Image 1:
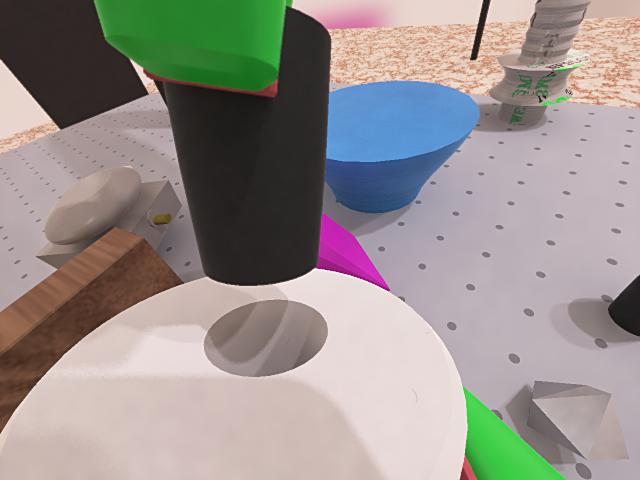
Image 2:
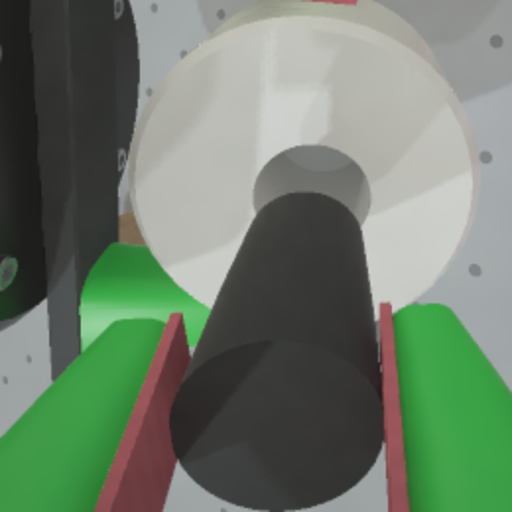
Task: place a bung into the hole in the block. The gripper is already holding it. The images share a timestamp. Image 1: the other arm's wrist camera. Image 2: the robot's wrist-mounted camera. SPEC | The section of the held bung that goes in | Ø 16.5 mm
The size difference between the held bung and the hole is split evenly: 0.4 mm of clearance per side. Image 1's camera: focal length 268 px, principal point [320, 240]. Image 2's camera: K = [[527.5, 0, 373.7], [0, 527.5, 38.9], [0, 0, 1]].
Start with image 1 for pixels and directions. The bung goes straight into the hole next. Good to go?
Yes. It's lined up and straight, so push it straight in.
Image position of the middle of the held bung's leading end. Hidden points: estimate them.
[263, 260]
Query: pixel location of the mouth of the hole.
[268, 330]
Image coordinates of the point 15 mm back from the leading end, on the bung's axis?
[254, 139]
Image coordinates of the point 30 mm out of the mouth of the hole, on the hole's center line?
[252, 99]
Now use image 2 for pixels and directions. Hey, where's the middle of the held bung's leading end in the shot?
[305, 243]
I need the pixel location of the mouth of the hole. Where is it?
[312, 198]
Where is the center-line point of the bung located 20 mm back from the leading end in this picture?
[285, 381]
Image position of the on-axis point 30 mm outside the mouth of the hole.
[286, 373]
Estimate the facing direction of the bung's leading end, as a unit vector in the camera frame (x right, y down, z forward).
[-0.04, -0.24, 0.97]
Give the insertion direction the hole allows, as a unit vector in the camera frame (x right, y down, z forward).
[-0.04, -0.24, 0.97]
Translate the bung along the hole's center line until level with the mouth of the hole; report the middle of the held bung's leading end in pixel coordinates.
[312, 198]
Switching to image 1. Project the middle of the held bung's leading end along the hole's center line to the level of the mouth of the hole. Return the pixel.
[267, 330]
